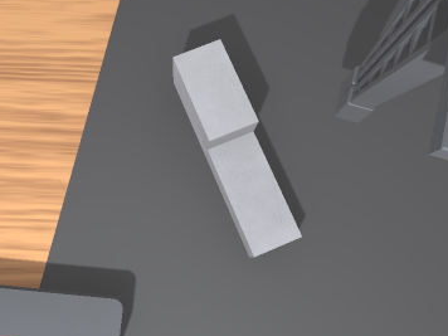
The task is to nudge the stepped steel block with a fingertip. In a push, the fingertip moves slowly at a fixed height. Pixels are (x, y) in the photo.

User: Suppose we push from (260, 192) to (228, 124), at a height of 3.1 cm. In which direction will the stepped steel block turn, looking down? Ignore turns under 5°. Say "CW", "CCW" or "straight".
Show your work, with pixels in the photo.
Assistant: In the photo, it goes mostly up.
The center of mass is at (227, 135). Projected to the push's height, it's at (230, 126).
The push's line passes through the center of mass.
Pushing up, through the center of mass, slides it with almost no turn.
Answer: straight
